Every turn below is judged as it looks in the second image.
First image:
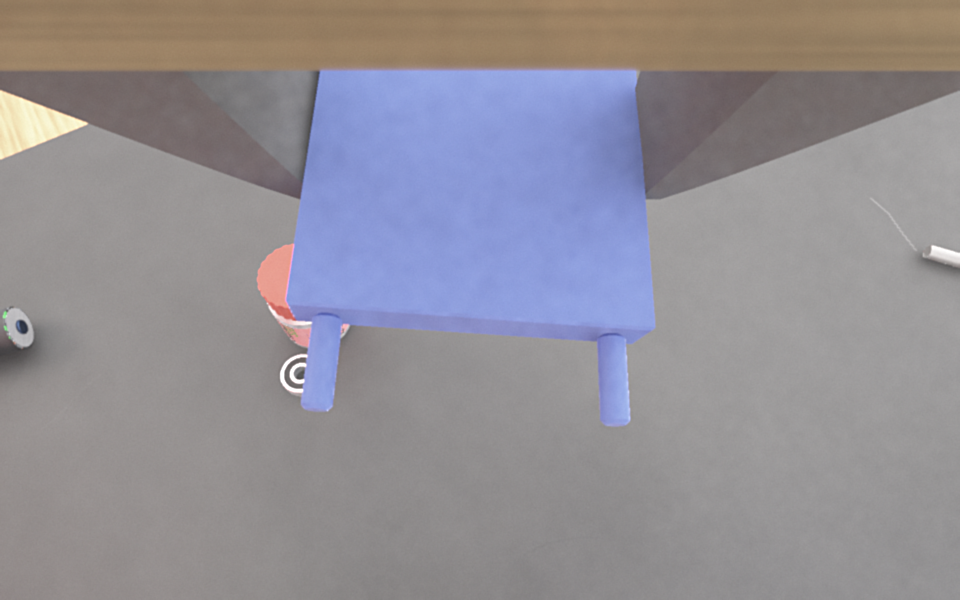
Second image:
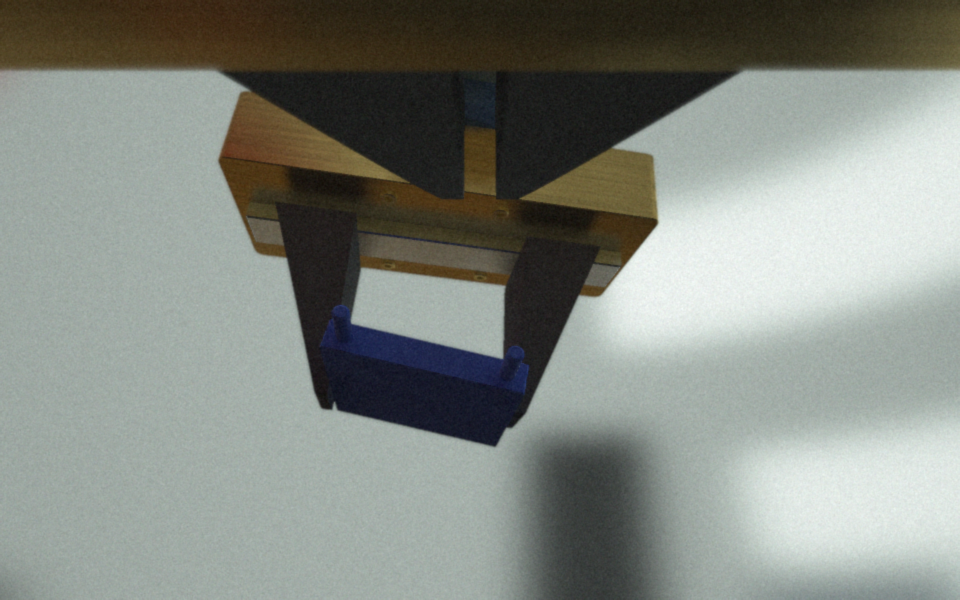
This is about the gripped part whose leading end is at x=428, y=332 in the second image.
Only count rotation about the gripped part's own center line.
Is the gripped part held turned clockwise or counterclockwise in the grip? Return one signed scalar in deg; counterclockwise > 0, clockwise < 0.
-8
